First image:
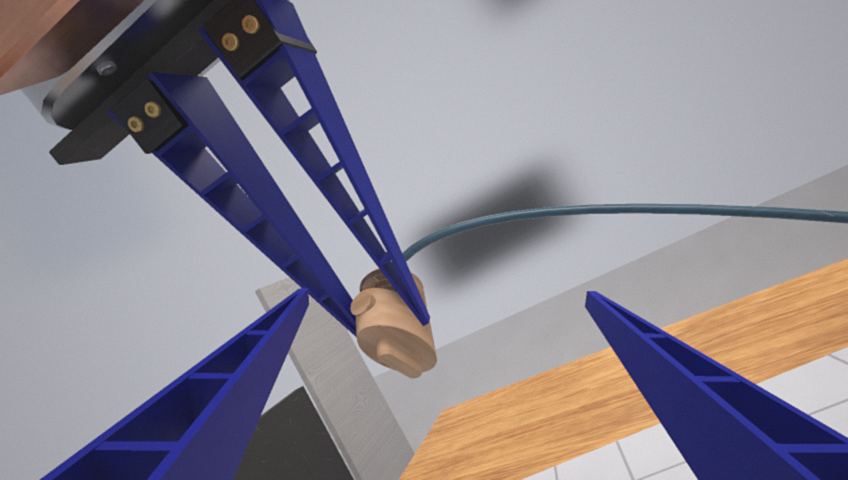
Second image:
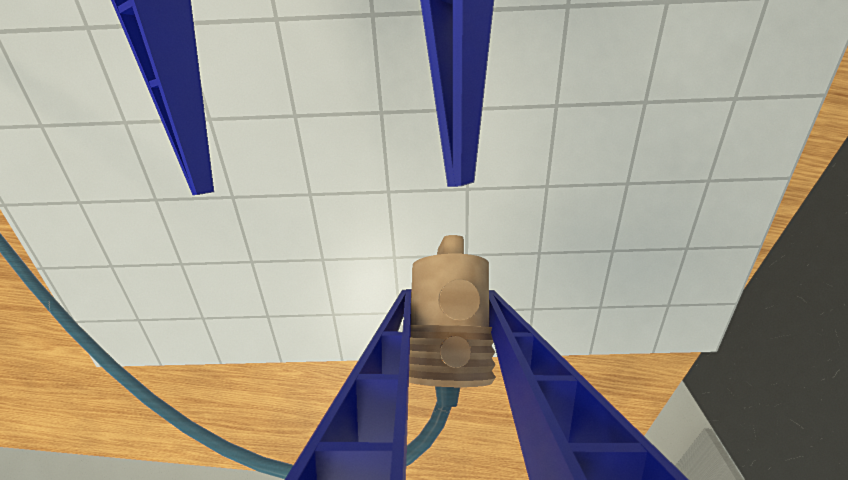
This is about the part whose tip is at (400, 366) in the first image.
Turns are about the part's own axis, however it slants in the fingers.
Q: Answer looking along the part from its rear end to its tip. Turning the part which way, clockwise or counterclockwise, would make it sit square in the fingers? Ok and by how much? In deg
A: 3° counterclockwise
